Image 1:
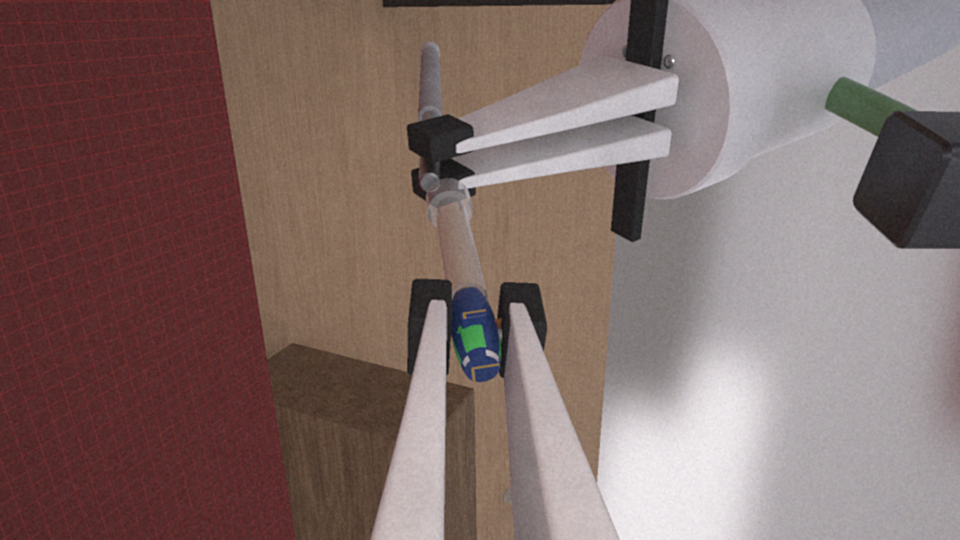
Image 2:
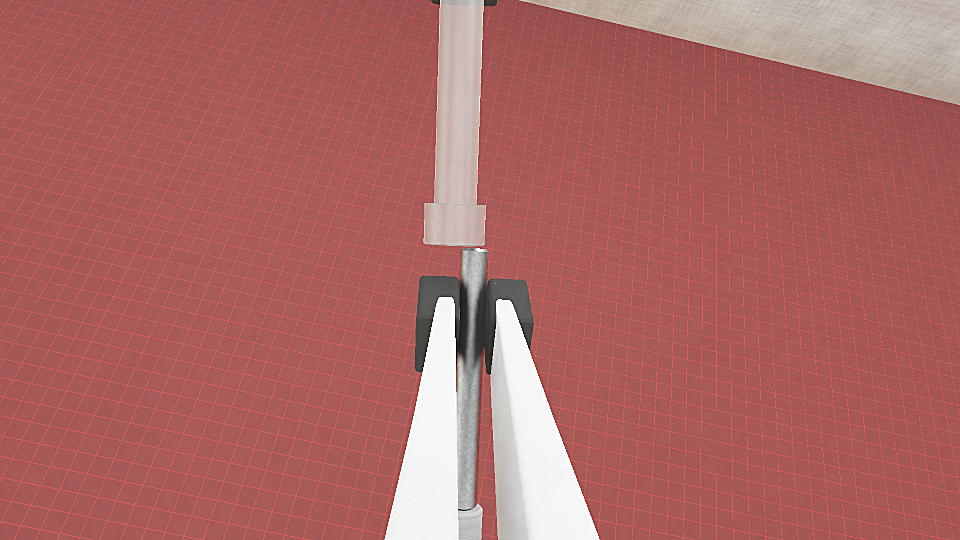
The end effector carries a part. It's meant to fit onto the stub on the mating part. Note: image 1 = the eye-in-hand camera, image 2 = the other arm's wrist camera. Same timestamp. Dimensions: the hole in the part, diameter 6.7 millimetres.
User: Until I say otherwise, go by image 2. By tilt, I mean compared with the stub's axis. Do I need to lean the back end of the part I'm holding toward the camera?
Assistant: No.
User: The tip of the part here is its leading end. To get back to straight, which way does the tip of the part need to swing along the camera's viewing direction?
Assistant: Toward the camera
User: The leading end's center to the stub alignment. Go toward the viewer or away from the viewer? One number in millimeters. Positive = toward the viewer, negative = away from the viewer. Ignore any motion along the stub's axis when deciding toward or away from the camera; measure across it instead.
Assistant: -5
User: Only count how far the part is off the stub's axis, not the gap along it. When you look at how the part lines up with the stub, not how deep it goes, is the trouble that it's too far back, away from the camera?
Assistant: No
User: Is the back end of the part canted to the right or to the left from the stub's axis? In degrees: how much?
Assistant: left, 1°
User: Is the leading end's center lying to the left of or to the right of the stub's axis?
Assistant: left
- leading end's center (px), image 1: x=447, y=197
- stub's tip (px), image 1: x=429, y=183
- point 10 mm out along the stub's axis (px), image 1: x=429, y=198
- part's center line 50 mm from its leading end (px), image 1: x=467, y=294
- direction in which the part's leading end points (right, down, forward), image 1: [-0.13, -0.54, 0.83]
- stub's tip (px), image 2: x=474, y=248
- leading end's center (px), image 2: x=454, y=244
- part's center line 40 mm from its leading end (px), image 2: x=460, y=51
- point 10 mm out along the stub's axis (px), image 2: x=476, y=203
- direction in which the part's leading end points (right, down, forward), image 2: [-0.04, 1.00, 0.09]
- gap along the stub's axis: 1 mm
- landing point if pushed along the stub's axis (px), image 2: x=453, y=247
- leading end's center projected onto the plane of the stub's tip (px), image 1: x=447, y=197
